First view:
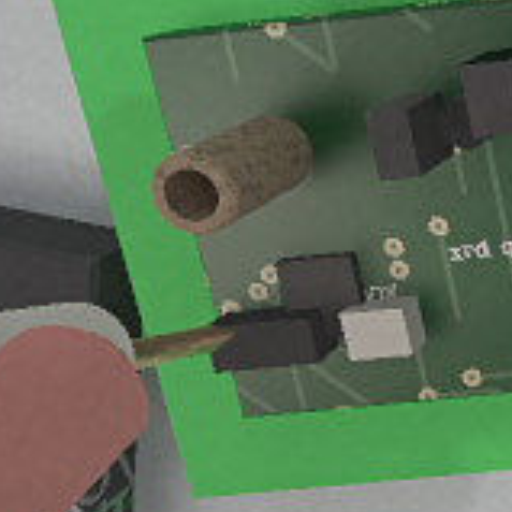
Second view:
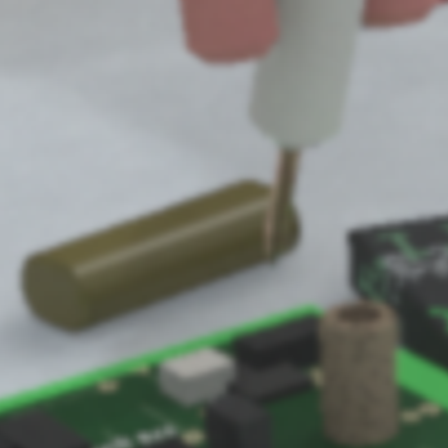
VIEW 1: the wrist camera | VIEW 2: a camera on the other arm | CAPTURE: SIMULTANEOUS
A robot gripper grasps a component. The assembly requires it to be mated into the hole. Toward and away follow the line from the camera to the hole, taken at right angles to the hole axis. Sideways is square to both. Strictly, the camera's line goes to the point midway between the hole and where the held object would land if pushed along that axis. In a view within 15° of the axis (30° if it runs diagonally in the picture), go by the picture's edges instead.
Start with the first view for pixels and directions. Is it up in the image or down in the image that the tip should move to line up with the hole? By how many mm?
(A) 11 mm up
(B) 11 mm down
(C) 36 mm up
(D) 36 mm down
A

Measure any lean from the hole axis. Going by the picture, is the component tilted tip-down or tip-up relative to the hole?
tip-down

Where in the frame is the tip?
(234, 333)

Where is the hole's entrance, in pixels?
(191, 195)

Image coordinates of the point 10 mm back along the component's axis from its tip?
(149, 351)

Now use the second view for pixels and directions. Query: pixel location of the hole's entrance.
(357, 314)

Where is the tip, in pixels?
(271, 266)

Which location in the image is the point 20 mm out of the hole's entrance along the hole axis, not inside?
(353, 114)

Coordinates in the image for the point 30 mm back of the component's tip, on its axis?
(313, 5)

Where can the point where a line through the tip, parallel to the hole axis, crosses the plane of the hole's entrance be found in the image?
(272, 282)

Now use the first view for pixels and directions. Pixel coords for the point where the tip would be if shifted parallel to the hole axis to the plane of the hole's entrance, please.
(246, 324)

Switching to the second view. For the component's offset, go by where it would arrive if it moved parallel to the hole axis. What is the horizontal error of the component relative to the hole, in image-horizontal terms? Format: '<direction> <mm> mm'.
left 8 mm

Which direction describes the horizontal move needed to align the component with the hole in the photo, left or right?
Right
